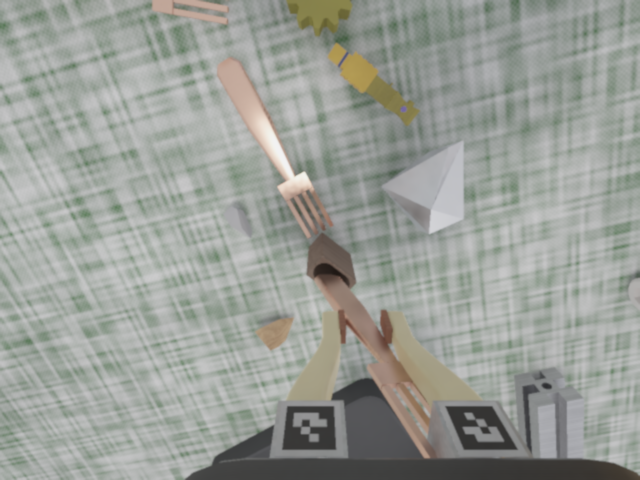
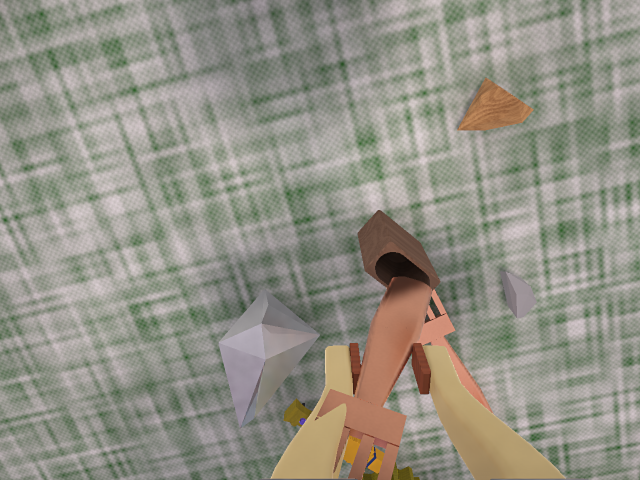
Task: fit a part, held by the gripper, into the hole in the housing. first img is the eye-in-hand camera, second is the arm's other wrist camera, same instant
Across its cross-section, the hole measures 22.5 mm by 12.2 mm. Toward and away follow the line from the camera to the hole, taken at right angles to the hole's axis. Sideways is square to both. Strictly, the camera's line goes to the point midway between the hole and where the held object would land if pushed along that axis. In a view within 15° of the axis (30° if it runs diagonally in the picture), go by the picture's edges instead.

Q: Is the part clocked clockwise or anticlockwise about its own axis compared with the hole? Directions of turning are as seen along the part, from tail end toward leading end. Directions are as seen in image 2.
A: anticlockwise
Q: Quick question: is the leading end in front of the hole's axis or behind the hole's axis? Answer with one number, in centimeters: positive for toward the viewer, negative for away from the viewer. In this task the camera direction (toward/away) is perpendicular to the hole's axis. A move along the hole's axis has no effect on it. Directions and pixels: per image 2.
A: -0.30
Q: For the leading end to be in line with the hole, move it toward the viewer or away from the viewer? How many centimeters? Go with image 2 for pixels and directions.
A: 0.30 cm toward
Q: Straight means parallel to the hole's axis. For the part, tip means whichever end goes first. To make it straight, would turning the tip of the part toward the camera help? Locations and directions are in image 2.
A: Yes
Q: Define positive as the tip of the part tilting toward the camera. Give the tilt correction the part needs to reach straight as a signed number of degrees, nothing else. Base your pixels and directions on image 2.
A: 7.3
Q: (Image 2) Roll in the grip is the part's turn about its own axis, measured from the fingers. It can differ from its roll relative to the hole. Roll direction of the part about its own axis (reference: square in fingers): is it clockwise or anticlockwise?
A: clockwise
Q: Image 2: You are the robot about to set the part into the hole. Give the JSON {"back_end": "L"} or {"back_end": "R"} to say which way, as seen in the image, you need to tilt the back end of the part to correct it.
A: {"back_end": "R"}
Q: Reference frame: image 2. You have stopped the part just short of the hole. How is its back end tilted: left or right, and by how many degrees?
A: Left, 16.5°
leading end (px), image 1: x=325, y=276
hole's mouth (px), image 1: x=331, y=278
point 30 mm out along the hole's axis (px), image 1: x=333, y=307
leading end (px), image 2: x=412, y=282
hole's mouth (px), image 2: x=402, y=276
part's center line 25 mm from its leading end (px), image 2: x=401, y=314
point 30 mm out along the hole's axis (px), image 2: x=417, y=316
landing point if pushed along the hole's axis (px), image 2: x=412, y=280
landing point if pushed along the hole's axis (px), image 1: x=325, y=275
